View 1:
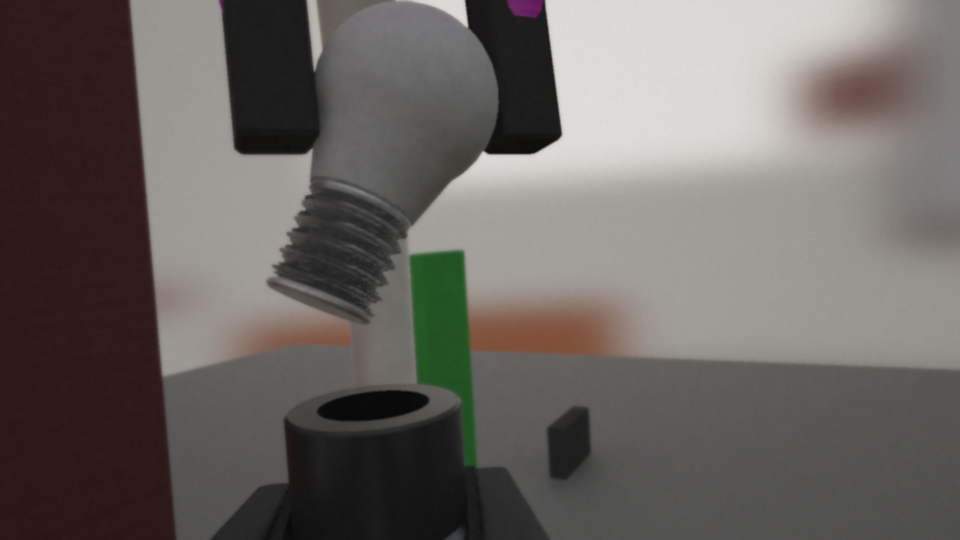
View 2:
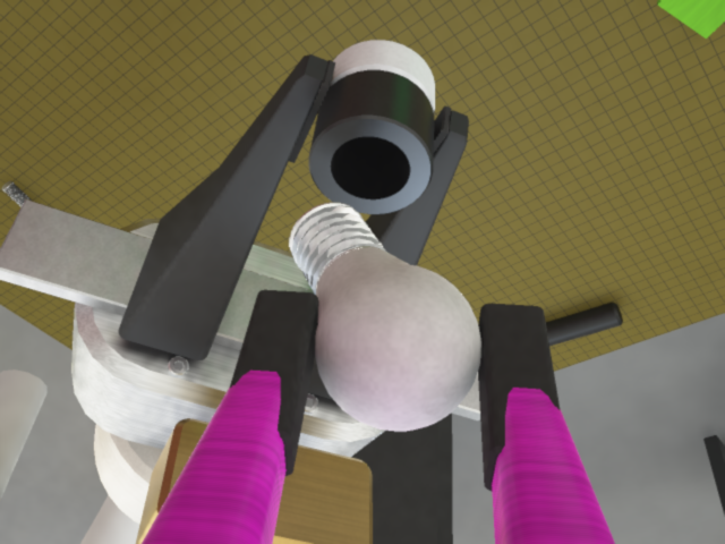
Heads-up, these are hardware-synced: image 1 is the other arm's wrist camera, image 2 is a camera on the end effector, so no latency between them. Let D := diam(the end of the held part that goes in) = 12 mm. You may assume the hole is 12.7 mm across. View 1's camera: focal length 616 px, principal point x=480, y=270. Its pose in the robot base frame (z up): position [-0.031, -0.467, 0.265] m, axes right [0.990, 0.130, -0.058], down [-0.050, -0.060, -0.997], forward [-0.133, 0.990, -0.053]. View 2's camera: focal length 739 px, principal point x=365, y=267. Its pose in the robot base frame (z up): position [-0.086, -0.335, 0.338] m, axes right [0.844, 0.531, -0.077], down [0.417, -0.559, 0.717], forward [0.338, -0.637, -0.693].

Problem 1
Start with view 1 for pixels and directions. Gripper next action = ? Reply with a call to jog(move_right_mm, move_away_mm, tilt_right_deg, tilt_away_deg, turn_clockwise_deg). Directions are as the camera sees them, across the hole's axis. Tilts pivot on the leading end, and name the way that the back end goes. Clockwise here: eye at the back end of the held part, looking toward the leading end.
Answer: jog(5.2, 4.0, -26, -12, 0)
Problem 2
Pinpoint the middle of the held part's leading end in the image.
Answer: x=318, y=305
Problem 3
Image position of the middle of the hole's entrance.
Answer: x=374, y=404
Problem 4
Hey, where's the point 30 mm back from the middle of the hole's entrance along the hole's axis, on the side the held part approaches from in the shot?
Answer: x=355, y=138
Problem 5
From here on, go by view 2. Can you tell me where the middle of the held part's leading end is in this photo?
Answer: x=325, y=233
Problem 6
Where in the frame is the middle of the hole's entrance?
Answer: x=370, y=169
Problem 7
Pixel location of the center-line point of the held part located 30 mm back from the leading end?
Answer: x=415, y=373
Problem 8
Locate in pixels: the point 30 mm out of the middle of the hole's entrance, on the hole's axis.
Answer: x=352, y=314
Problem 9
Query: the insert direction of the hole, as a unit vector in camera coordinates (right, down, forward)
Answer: [0.08, -0.72, 0.69]
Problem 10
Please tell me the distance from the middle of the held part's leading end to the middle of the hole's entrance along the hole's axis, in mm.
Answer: 12.2 mm
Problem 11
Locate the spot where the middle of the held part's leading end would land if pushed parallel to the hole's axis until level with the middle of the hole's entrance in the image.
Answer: x=333, y=181
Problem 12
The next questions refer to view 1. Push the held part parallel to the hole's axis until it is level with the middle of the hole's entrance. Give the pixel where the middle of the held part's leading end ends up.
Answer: x=326, y=420
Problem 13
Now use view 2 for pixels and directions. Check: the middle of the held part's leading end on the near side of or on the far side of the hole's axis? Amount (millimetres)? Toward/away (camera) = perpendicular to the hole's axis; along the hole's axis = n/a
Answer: far side, 3.6 mm
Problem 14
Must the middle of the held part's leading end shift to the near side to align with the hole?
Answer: yes
